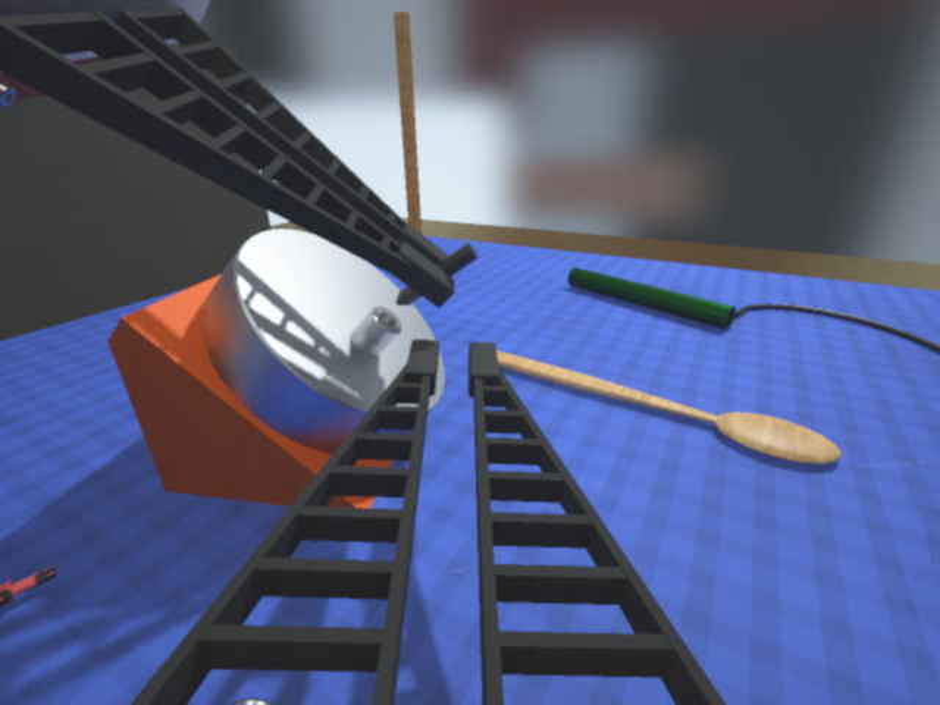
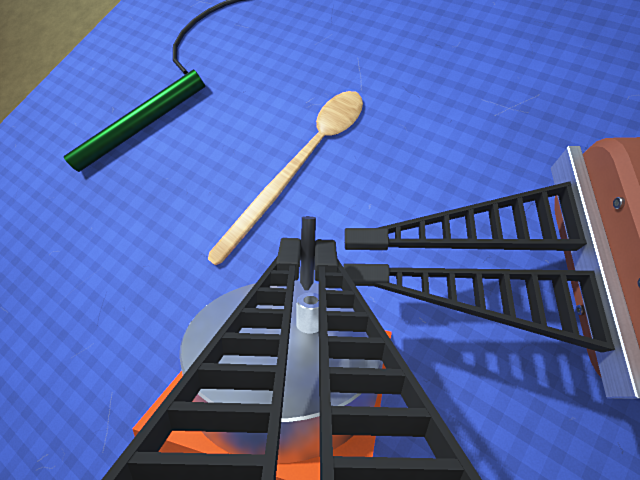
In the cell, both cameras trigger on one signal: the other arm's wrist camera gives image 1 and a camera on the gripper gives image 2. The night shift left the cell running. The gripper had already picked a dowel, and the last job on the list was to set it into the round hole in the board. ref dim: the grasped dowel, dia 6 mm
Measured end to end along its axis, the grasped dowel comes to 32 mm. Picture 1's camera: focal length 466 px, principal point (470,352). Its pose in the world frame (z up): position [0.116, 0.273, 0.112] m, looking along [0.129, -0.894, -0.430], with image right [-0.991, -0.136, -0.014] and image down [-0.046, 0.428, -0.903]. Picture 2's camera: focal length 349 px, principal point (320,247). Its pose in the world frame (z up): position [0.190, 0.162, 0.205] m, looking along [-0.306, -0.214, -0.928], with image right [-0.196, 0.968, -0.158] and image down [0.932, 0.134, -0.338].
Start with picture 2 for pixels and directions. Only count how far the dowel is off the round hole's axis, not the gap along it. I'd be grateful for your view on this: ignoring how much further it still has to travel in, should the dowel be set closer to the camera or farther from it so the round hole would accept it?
farther
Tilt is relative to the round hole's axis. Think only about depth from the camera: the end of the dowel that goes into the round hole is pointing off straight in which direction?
Toward the camera
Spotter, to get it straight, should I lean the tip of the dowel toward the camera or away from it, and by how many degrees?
Away from the camera, 11°
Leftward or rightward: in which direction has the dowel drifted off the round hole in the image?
Leftward
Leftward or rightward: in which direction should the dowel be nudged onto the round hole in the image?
Rightward
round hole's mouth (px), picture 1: (388,319)
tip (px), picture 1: (397,303)
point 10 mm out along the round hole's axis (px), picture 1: (406,300)
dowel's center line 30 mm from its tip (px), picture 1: (468,253)
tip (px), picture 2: (306,289)
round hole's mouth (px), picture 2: (310,300)
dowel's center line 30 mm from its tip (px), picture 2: (308,222)
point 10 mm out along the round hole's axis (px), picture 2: (311,281)
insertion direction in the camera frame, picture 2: [-0.05, 0.89, 0.45]
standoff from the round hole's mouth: 6.1 mm
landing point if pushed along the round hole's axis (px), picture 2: (306,301)
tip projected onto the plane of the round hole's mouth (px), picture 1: (386,314)
